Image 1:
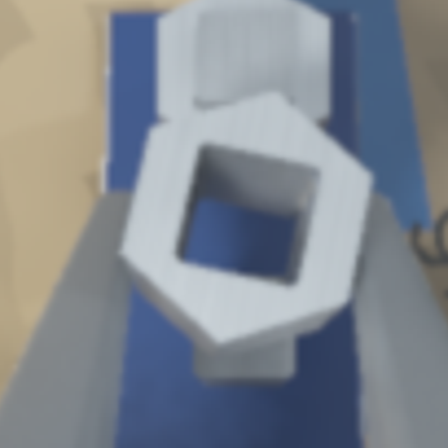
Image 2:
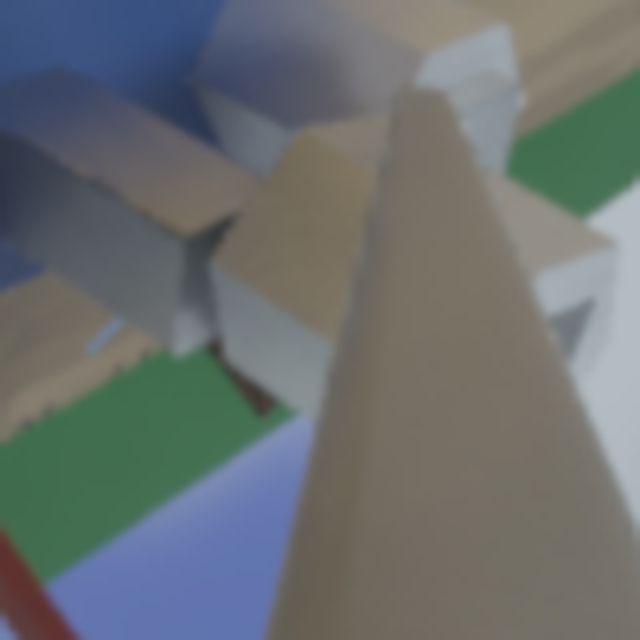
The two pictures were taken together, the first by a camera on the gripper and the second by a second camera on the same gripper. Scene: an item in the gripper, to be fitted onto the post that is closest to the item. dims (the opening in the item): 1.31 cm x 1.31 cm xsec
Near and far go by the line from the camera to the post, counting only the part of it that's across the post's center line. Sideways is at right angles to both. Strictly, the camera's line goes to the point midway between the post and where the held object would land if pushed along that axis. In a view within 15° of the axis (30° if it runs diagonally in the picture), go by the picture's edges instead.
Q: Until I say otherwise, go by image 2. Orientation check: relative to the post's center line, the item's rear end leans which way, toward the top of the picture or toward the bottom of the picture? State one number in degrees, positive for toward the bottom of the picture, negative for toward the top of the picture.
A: +2
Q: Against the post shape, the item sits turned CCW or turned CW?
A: CW
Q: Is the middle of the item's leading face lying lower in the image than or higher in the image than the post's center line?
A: Higher
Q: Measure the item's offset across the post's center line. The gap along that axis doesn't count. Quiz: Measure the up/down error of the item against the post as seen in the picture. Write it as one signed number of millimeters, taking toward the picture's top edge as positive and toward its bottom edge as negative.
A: +6 mm
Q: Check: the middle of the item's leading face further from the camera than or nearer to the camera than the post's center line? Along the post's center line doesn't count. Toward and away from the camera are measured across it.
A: Further
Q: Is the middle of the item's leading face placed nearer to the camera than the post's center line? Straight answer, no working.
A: No
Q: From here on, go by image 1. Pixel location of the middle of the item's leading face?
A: (237, 257)
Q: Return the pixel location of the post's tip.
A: (243, 327)
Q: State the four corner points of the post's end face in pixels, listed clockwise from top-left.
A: (194, 277), (293, 277), (294, 377), (193, 377)
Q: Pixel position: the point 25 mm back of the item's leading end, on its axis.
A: (247, 216)
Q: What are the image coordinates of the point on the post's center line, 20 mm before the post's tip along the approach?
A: (244, 308)
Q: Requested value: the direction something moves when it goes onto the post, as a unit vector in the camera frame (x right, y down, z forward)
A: [0.00, 0.18, 0.98]
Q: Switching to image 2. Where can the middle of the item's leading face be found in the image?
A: (308, 233)
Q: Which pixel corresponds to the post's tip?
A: (232, 272)
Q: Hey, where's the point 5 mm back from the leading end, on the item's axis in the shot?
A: (349, 259)
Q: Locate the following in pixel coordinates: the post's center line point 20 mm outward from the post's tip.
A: (407, 379)
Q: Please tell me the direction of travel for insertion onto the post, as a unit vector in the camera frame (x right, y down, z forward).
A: [-0.80, -0.40, 0.45]
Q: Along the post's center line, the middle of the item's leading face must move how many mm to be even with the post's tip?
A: 1 mm
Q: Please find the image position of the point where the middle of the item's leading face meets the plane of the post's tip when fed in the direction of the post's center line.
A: (302, 230)
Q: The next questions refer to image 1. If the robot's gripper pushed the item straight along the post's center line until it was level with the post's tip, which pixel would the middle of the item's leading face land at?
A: (237, 258)
